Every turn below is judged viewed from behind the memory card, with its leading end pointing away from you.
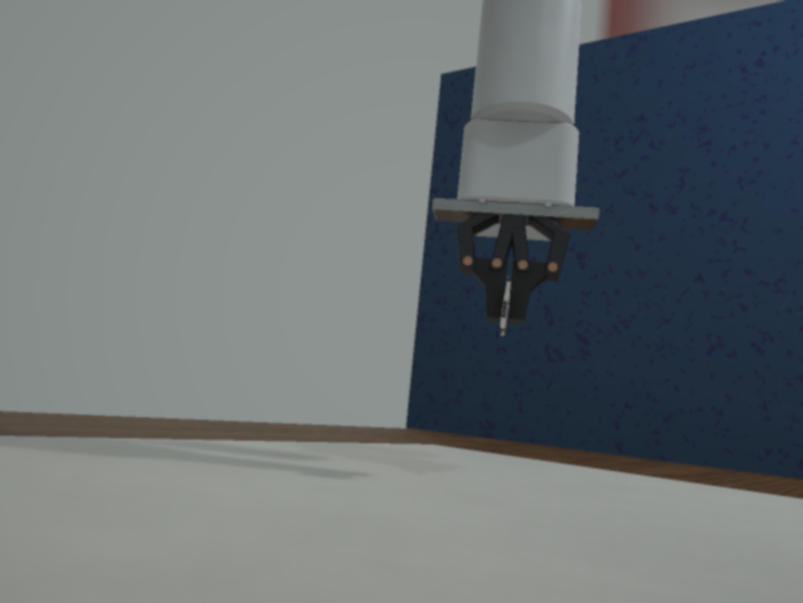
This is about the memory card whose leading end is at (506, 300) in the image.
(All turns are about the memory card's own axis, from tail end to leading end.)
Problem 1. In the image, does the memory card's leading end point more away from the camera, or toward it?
toward
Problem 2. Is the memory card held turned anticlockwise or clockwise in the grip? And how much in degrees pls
anticlockwise, 4 degrees
